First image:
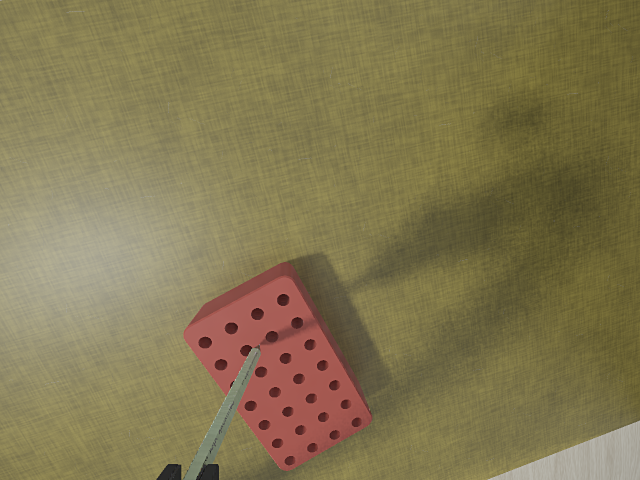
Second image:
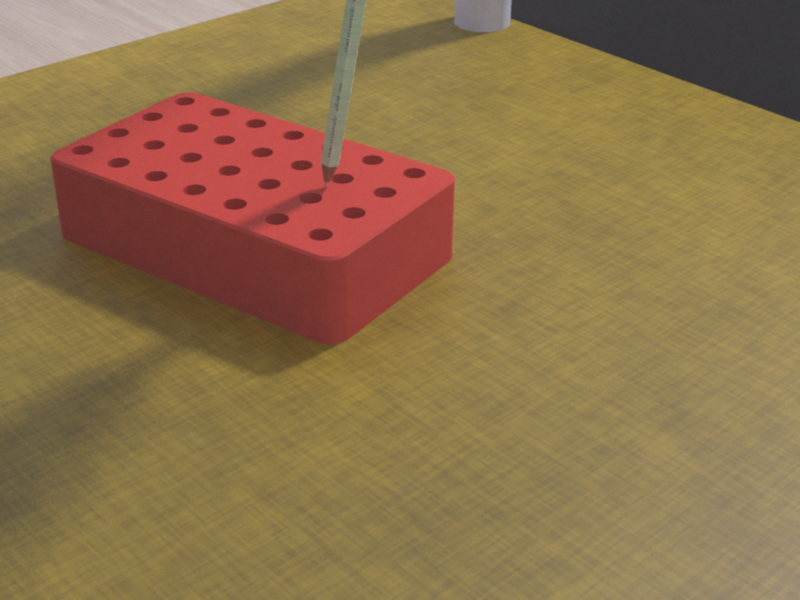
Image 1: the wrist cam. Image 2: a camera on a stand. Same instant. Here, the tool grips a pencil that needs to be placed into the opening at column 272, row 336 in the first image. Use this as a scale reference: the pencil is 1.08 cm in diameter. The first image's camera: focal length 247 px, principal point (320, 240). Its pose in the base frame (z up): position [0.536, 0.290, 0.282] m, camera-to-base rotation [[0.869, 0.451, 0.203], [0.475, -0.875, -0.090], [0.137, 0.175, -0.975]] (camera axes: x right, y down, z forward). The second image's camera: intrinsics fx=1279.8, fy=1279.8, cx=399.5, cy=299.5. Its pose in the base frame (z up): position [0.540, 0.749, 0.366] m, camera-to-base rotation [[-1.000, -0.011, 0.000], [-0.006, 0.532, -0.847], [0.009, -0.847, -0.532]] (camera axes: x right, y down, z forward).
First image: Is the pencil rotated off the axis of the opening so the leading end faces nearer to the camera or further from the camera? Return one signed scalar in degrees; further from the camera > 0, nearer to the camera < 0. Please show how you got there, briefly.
Leading end at (259, 344)
50 mm back along its center line: (242, 379)
If it were straight, that would be at (252, 383)
The difference has a component of 2.3 px nearer to the camera
At about 1.18 px/mm, that's 2.3 / 1.18 = 1.9 mm
Its rear end leans asin(1.9 / 50) = 2° that way, so its leading end points further from the camera
Answer: +2

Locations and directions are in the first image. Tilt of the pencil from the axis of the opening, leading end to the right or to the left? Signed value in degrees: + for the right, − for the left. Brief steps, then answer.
Leading end at (259, 344)
50 mm back along its center line: (242, 379)
If it were straight, that would be at (252, 383)
The difference has a component of 10.8 px to the left
At about 1.35 px/mm, that's 10.8 / 1.35 = 8.0 mm
Its rear end leans asin(8.0 / 50) = 9° that way, so its leading end points to the right
Answer: +9

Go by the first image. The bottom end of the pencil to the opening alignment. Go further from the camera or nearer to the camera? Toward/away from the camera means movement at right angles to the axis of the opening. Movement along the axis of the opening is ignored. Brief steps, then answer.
The first image: leading end at (259, 344), opening at (272, 336)
The second image: leading end at (326, 187), opening at (310, 198)
Let g be the gap along the axis, d the offset away from the first image's camera, and s the offset to the right in the first image
s ≈ -10.9 mm
In the first image it looks 7.4 mm out along the axis: 0.52 g + 0.85 d + 0.03 s = 7.4
In the second image it looks 5.5 mm out along the axis: 0.89 g + 0.45 d - 0.12 s = 5.5
Solving: g = 0.2 mm, d = 9.0 mm
Answer: nearer
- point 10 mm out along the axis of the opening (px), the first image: (271, 342)
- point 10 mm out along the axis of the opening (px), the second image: (310, 180)
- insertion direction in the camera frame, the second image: [-0.01, 0.85, 0.53]
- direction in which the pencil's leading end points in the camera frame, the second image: [-0.17, 0.84, 0.51]
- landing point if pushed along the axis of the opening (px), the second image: (326, 187)
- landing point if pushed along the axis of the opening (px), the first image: (259, 344)

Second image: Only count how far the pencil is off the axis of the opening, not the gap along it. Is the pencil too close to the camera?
No.

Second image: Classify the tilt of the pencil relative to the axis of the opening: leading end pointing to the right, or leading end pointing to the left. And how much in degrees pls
9 deg left
